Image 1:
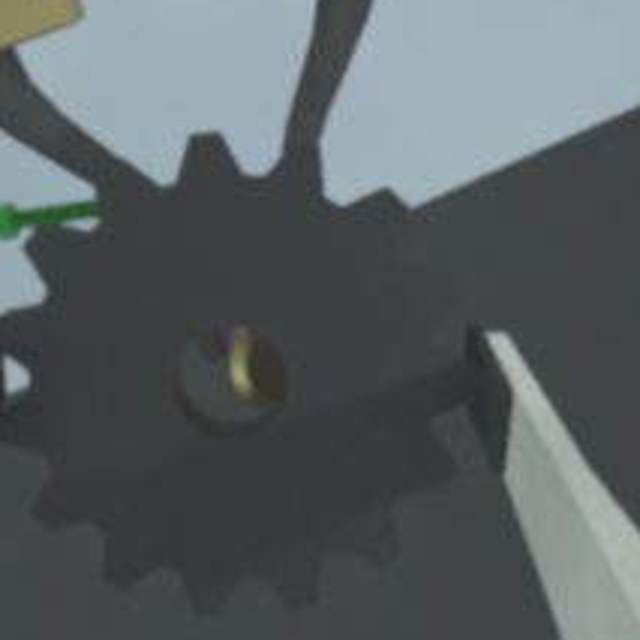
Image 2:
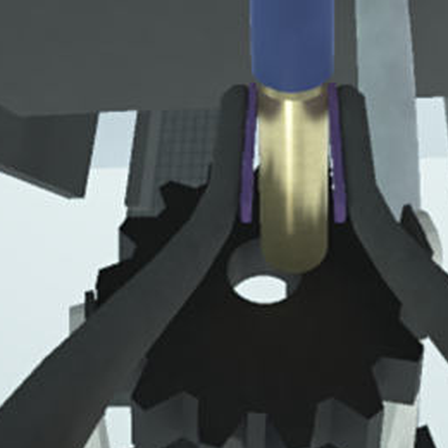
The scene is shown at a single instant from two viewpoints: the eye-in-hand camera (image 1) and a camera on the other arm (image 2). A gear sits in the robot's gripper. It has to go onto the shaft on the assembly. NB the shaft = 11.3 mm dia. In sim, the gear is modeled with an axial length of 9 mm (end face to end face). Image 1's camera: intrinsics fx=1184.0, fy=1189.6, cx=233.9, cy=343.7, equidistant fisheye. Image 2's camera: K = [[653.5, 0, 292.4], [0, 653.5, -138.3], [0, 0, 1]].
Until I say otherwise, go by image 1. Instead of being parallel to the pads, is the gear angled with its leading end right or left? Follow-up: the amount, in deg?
Right, 3°
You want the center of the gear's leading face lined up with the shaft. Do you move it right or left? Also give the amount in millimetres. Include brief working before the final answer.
Leading end at (234, 369), shaft at (278, 367)
Gap along the axis ≈ 1.7 mm
Pushed straight on, it lands at (234, 367)
Its miss has a component of 43.8 px left
Scale that way ≈ 8.3 px/mm
Offset = 43.8 / 8.3 = 5.3 mm
So: Right, 5.3 mm
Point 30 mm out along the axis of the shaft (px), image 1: (289, 426)
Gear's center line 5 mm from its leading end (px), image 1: (232, 377)
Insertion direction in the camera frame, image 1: [0.00, -0.17, 0.99]
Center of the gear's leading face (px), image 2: (264, 268)
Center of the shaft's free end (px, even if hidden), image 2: (294, 251)
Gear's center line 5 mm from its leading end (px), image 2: (263, 292)
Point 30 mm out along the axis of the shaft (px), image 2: (295, 381)
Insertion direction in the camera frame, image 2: [-0.01, -0.96, -0.27]
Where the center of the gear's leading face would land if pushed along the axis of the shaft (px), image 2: (264, 260)
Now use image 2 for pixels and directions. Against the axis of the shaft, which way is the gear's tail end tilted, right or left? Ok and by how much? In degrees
Left, 3°
